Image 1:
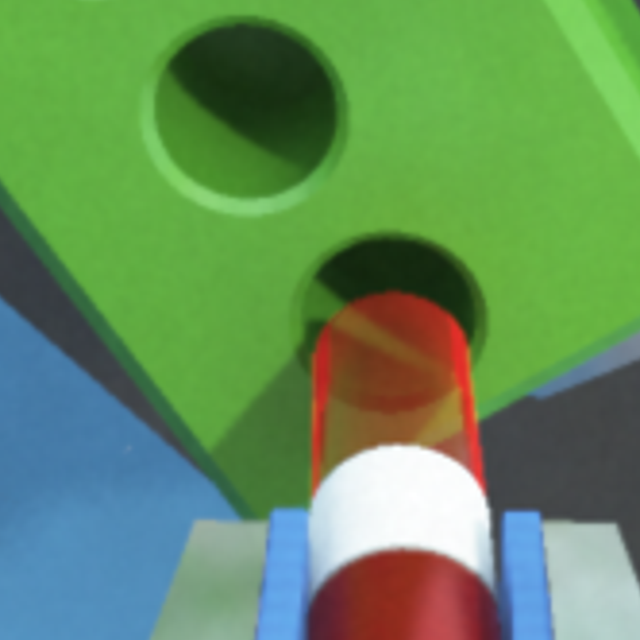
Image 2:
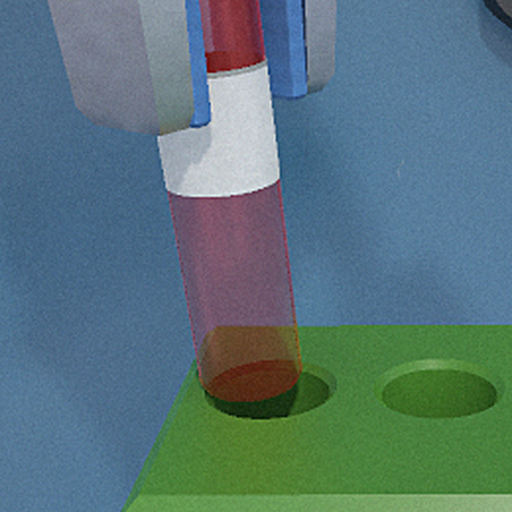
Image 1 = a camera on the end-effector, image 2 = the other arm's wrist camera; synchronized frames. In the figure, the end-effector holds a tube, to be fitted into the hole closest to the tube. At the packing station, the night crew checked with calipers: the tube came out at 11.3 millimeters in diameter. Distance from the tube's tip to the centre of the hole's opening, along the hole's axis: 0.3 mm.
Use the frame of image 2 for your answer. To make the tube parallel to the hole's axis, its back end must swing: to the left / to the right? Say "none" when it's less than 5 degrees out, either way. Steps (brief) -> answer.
Tip at [252, 380]
30 mm back along its center line: [212, 105]
If it were straight, that would be at [224, 104]
The difference has a component of 12.1 px to the left
At about 10.45 px/mm, that's 12.1 / 10.45 = 1.2 mm
Its back end leans asin(1.2 / 30) = 2° that way, so its tip points to the right
=> none

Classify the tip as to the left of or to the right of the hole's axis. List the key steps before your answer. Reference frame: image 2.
Tip at [252, 380], hole at [271, 387]
Gap along the axis ≈ 0.3 mm
Pushed straight in, it lands at [252, 383]
Its miss has a component of 18.1 px to the left
Scale that way ≈ 9.1 px/mm
Offset = 18.1 / 9.1 = 2.0 mm
=> left

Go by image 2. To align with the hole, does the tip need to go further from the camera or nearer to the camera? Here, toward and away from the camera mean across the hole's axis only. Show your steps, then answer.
Image 2: tip at [252, 380], hole at [271, 387]
Image 1: tip at [391, 357], hole at [388, 323]
Let g be the gap along the axis, d the offset away from image 2's camera, and s the offset to the right in image 2
s ≈ -2.0 mm
In image 2 it looks 1.0 mm out along the axis: 0.9 g + 0.45 d = 1.0
In image 1 it looks 0.3 mm across the axis (right is positive): -0.71 d - 0.7 s = 0.3
Solving: g = 0.3 mm, d = 1.5 mm
=> nearer
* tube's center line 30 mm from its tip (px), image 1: [401, 591]
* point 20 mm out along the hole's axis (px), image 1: [385, 458]
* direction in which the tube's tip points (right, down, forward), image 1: [-0.03, -0.47, 0.88]
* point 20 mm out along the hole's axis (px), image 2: [255, 211]
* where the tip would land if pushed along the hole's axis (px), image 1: [391, 354]
